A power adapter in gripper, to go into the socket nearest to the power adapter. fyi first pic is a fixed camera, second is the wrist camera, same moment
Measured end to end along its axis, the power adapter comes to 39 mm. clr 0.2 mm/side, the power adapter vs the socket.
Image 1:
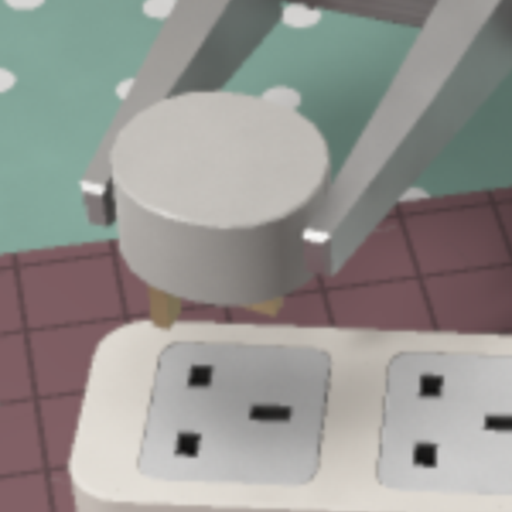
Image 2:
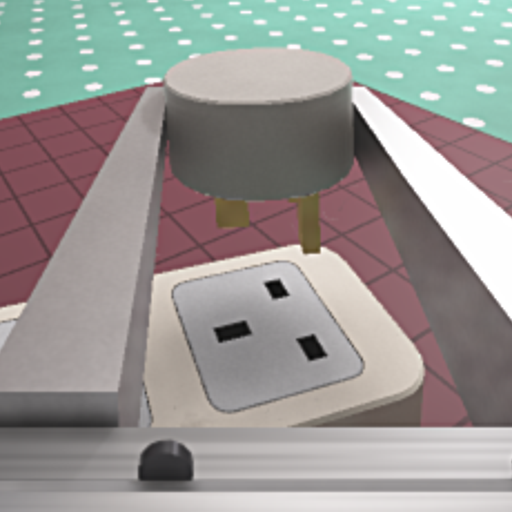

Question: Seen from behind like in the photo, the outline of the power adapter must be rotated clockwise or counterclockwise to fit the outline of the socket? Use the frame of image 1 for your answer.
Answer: counterclockwise

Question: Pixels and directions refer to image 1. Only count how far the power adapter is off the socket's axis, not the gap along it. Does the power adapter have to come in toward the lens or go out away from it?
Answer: in

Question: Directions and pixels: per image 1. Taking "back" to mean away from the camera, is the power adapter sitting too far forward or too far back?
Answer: too far back

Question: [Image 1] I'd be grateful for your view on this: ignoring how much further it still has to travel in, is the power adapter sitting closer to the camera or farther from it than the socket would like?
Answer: farther

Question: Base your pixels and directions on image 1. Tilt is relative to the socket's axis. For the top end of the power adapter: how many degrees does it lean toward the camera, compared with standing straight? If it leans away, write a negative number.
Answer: +3°

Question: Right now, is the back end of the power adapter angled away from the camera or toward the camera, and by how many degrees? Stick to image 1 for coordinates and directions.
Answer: Toward the camera, 3 degrees

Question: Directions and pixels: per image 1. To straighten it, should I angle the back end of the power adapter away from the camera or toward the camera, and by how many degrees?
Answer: Away from the camera, 3 degrees
